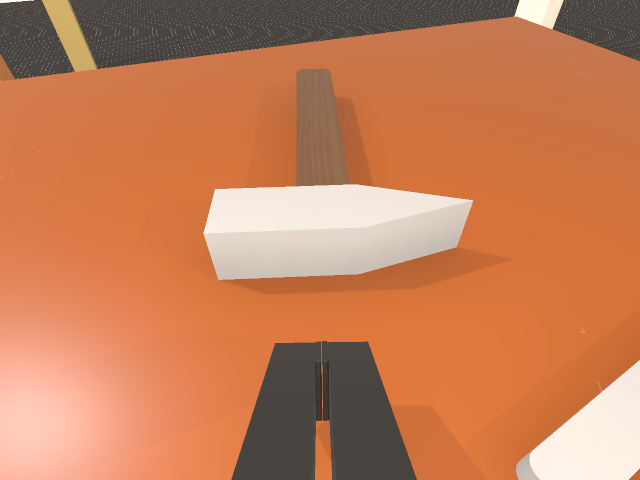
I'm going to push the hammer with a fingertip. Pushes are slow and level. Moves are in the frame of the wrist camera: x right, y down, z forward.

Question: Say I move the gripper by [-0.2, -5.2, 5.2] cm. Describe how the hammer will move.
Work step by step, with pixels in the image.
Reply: The push goes from [321, 367] to [317, 219].
In the image, it goes mostly up.
The center of mass is at [317, 219]. Projected to the push's height, it's at [316, 208].
The push's line passes through the center of mass.
Pushing up, through the center of mass, slides it with almost no turn.
Answer: It slides along with almost no turn.

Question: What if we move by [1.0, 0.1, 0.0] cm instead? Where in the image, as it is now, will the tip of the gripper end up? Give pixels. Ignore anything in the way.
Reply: [351, 370]

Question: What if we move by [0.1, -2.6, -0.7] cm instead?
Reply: [325, 291]
